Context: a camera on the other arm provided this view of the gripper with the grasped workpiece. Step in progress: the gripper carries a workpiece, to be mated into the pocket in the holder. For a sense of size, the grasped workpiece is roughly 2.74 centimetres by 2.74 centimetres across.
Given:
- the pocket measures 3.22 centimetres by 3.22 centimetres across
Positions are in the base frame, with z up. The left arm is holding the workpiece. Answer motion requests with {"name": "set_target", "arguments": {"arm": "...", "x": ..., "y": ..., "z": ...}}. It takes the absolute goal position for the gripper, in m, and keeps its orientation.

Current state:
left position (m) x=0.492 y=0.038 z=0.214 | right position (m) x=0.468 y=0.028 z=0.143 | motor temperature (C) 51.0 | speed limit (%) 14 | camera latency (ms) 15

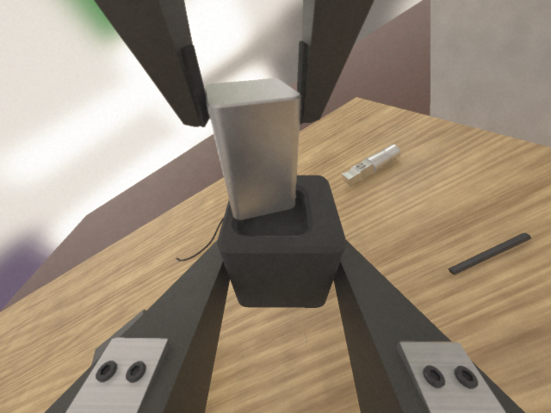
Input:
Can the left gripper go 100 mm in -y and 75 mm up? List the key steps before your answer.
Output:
Now at x=0.492 y=0.038 z=0.214
Move by x=0.000 y=-0.100 z=0.075
x: 0.492 + 0.000 = 0.492
y: 0.038 - 0.100 = -0.062
z: 0.214 + 0.075 = 0.289
Final answer: {"name": "set_target", "arguments": {"arm": "left", "x": 0.492, "y": -0.062, "z": 0.289}}
